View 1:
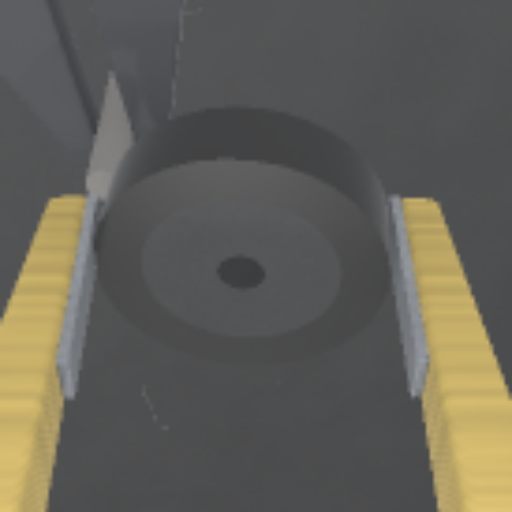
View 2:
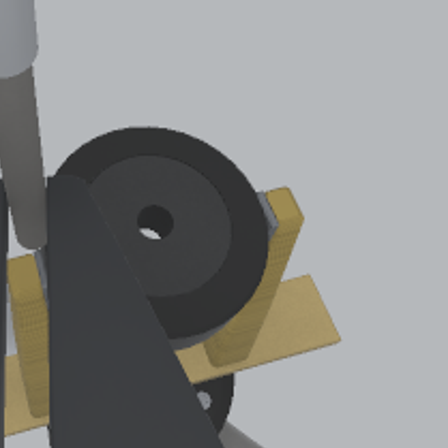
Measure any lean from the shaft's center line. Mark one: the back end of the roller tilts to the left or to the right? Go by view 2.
left
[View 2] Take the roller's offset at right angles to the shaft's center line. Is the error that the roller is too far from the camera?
Yes
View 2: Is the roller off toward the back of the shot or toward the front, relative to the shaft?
Toward the back
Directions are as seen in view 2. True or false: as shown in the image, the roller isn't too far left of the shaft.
True
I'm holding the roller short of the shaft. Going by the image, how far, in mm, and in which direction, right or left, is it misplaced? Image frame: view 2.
21.0 mm, right
